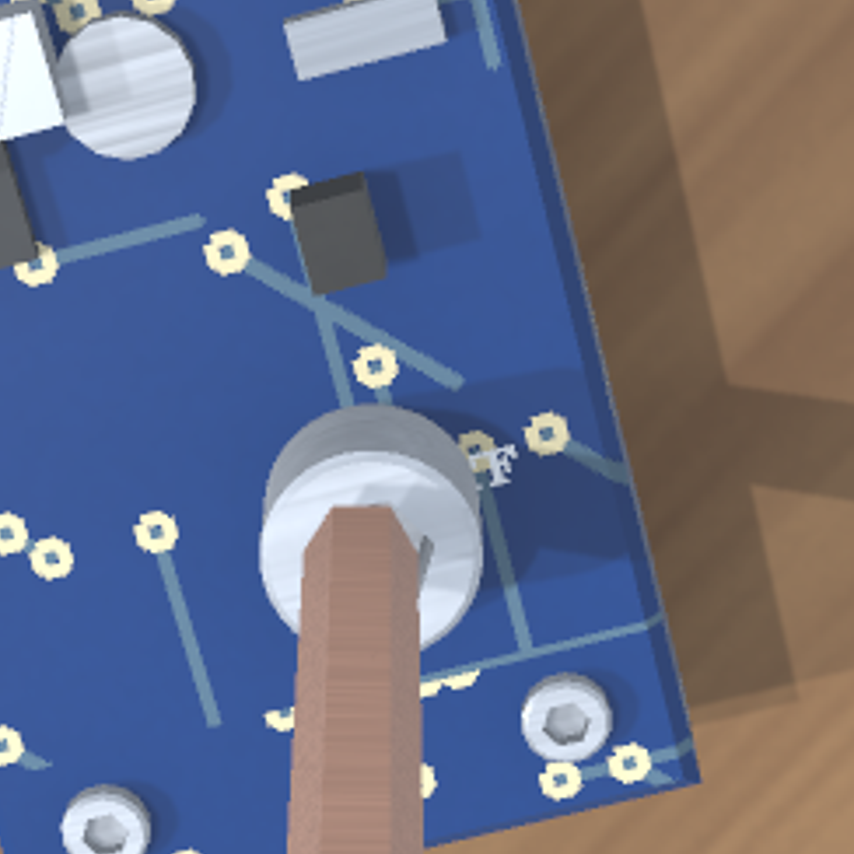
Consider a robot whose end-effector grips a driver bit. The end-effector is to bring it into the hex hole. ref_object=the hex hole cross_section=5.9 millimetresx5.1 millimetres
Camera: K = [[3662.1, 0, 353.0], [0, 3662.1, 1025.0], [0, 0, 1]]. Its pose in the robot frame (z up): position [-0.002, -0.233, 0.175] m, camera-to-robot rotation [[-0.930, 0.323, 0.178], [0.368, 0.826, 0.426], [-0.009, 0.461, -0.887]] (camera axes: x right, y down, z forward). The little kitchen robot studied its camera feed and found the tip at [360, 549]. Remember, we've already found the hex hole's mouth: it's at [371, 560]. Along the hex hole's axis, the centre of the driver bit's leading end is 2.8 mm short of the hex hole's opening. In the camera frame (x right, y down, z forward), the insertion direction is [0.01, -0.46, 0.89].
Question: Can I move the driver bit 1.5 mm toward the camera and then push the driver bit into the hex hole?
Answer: Not yet. That move goes the wrong way. Twist the driver bit 16 deg counterclockwise, as seen from its tail end. Shift the driver bit 1.5 mm away from the camera. Then slide it straight in.

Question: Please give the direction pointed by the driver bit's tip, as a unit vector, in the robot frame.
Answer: [-0.01, -0.03, -1.00]

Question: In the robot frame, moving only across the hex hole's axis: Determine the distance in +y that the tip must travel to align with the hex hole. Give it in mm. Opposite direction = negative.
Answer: 1.6

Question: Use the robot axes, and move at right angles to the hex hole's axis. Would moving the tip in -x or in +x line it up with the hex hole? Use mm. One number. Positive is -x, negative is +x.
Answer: -0.1

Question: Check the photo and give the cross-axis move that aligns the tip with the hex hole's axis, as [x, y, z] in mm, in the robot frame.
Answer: [0.1, 1.6, 0.0]
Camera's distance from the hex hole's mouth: 16.5 cm
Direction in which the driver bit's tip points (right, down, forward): [0.01, -0.49, 0.87]
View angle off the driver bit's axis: 22 deg
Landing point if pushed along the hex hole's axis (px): [361, 528]
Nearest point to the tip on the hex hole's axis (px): [370, 582]
